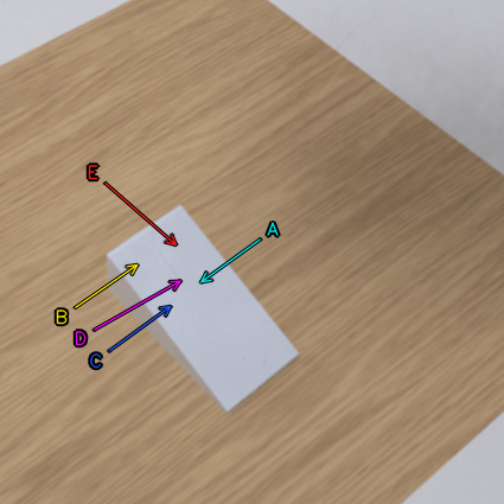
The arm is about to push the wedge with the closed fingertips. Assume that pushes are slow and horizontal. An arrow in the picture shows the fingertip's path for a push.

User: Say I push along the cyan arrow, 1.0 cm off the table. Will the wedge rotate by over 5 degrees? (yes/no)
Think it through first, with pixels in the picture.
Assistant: The push goes from (260, 239) to (201, 281).
In the picture, it goes mostly left.
The center of mass is at (185, 294).
The push's line passes through the center of mass.
Pushing left, through the center of mass, slides it with almost no turn.
Answer: no
